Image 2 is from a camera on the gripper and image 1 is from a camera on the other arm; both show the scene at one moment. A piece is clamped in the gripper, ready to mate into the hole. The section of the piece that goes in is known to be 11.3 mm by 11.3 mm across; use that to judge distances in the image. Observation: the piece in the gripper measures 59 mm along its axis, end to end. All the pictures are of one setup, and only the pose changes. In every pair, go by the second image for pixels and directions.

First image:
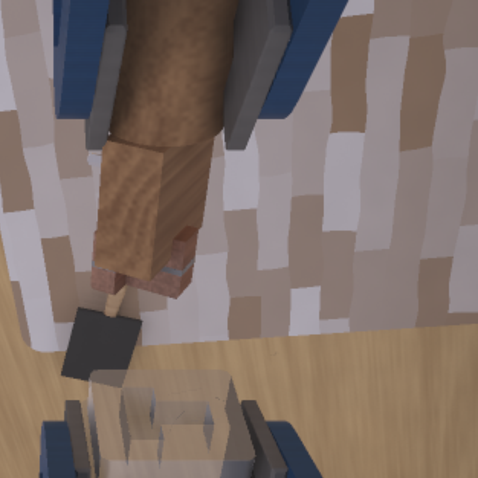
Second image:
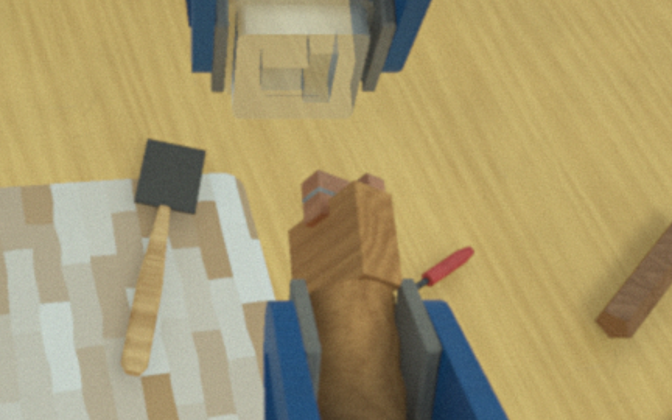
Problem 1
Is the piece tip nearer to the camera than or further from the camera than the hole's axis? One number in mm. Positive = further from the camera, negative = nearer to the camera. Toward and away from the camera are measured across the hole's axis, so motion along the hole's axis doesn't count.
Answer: +2
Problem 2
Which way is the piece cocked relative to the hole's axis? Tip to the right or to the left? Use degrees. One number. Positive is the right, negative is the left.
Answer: -1
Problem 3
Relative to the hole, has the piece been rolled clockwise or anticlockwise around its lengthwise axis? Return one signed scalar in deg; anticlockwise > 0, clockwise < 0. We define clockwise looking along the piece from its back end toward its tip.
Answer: -31
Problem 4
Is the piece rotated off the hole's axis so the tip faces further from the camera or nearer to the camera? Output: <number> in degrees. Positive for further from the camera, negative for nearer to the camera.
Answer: 0
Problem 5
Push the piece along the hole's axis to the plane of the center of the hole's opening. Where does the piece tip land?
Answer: (326, 85)
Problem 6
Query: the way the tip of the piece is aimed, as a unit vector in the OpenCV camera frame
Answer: [-0.02, -0.89, 0.45]

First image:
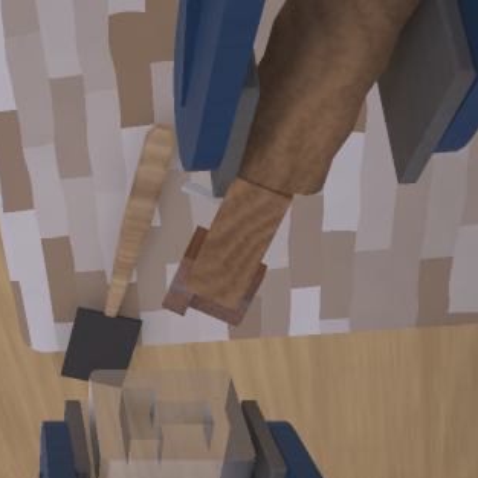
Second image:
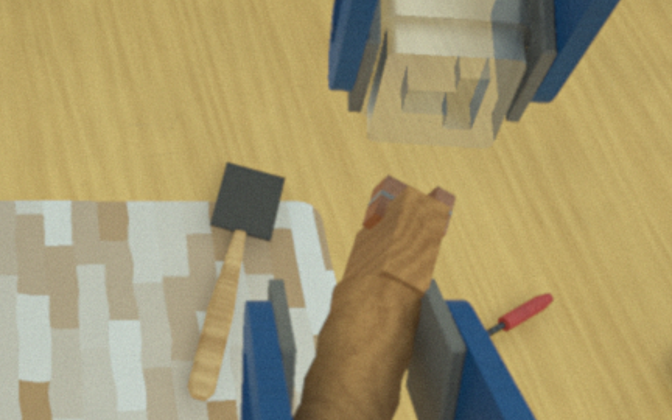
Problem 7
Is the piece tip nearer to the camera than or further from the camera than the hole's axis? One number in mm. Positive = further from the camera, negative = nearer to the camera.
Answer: +6
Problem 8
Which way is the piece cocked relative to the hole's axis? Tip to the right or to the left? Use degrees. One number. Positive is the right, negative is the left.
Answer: +14
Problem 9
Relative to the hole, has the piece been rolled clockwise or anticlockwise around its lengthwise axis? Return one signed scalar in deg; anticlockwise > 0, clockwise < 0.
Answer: -20
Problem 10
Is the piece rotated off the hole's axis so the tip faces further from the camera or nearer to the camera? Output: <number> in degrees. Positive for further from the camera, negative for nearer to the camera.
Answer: +5
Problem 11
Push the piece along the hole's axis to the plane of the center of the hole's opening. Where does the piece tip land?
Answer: (407, 129)
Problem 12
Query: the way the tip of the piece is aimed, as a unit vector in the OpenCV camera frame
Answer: [0.33, -0.82, 0.46]

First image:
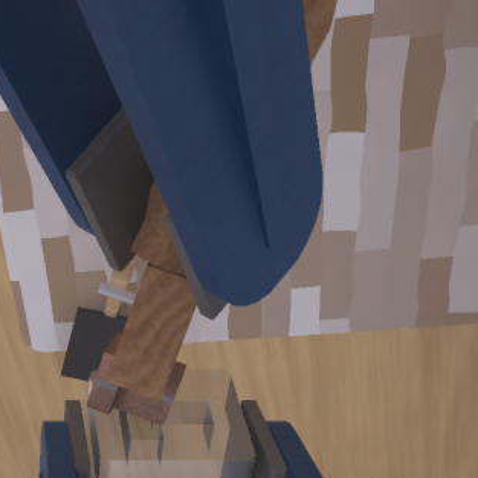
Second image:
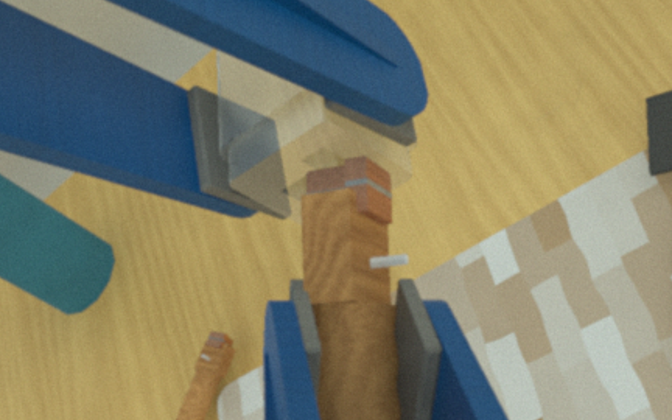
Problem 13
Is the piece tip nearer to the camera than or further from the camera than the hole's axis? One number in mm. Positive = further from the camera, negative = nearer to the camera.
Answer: -5
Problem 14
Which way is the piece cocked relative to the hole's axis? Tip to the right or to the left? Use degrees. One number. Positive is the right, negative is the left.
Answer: +3
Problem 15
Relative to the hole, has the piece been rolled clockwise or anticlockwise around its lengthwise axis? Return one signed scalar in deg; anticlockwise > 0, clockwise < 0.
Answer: -18
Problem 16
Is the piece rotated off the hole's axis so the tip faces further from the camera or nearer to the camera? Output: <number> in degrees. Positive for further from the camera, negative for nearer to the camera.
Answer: -21
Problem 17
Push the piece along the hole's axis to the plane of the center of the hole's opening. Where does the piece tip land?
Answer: (343, 158)
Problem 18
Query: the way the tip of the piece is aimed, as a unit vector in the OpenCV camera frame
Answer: [-0.02, -0.99, 0.11]

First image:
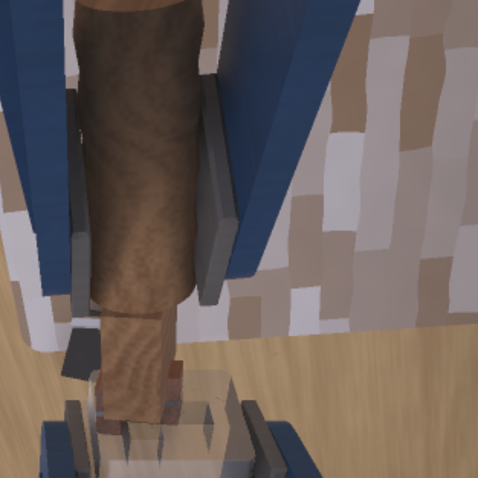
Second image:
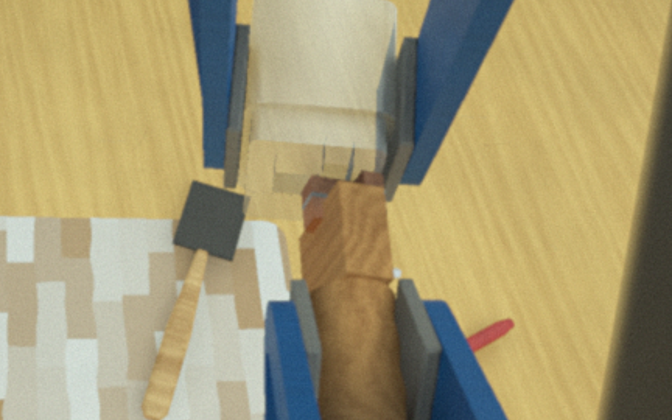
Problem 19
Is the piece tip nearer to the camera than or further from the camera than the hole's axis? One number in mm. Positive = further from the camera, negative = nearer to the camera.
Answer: -1
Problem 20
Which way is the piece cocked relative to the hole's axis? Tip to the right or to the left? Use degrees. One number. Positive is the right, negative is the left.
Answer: -6
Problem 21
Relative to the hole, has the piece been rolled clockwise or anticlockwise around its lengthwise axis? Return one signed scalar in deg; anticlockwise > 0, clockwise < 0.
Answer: -15
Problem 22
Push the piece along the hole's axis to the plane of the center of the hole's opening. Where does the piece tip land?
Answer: (337, 182)
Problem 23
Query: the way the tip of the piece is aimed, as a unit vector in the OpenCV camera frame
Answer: [-0.01, -0.88, 0.47]
